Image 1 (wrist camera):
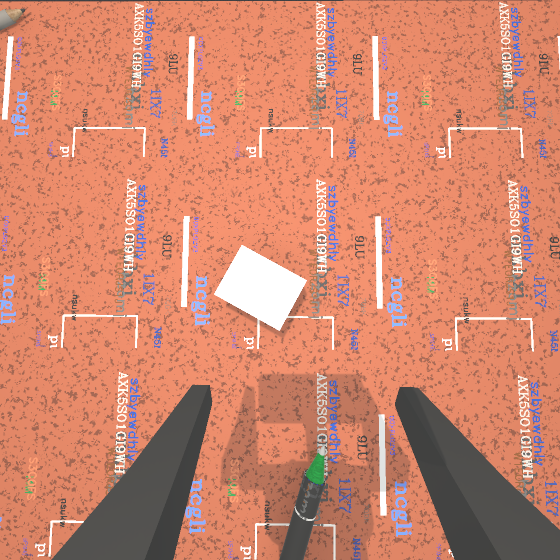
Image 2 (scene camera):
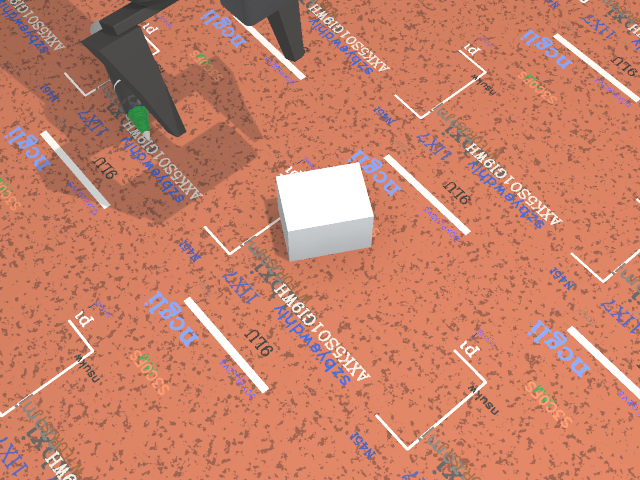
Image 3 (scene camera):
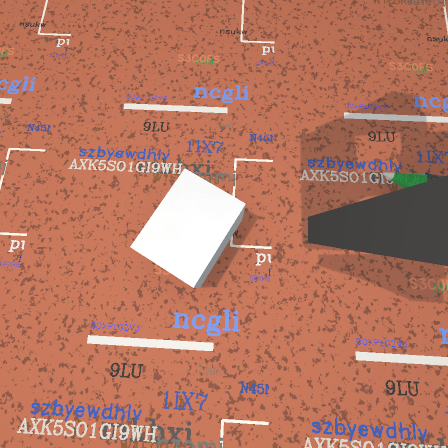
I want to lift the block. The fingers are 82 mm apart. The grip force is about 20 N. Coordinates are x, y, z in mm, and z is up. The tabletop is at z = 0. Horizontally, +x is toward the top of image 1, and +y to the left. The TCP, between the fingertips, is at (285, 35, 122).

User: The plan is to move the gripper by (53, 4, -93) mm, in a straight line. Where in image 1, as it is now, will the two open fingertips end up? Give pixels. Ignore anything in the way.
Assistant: (239, 283) and (339, 284)

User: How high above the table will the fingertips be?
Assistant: 30 mm

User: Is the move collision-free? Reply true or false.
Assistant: false
